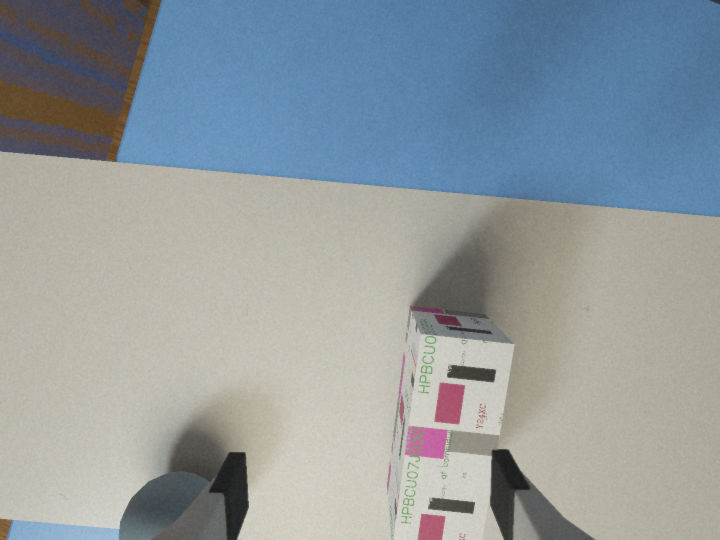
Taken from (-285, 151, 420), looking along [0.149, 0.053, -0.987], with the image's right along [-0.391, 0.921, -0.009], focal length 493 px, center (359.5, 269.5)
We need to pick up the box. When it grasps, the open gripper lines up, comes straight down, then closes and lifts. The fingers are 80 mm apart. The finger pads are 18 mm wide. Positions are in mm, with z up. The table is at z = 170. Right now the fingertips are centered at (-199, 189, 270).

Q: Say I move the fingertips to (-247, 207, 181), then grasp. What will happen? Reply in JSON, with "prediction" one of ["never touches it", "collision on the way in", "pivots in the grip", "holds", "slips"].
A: {"prediction": "holds"}

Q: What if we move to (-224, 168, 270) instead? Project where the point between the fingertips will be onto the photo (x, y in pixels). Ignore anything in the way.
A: (338, 389)

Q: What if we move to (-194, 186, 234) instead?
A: (355, 435)

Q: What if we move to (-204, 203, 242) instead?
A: (405, 438)
